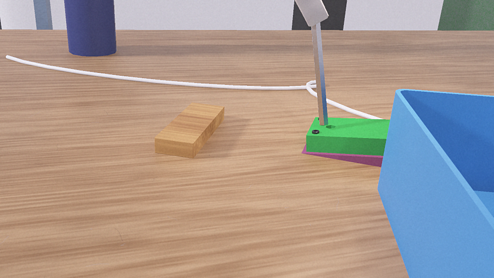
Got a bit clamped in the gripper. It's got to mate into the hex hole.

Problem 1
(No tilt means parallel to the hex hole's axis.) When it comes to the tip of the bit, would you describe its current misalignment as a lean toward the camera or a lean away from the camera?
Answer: Toward
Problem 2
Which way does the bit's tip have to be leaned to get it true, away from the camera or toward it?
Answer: Away
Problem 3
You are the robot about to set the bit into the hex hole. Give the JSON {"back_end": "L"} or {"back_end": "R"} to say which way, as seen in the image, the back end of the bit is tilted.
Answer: {"back_end": "L"}
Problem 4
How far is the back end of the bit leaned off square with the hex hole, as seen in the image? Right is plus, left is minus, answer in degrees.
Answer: -4°
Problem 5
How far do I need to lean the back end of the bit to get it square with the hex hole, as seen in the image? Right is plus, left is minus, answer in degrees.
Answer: 4°
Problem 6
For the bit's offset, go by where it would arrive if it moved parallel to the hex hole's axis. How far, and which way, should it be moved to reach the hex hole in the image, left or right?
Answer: 4.5 mm right
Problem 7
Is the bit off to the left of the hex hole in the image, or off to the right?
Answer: It's off to the left.
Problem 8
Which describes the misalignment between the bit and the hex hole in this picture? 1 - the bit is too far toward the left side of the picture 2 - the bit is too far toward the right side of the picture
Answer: 1
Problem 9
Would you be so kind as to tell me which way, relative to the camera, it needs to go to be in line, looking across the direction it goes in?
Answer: Away from the camera
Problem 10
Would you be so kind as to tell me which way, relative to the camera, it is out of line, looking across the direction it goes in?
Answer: Toward the camera
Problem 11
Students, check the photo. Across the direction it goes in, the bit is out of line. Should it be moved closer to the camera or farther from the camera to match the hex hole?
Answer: Farther
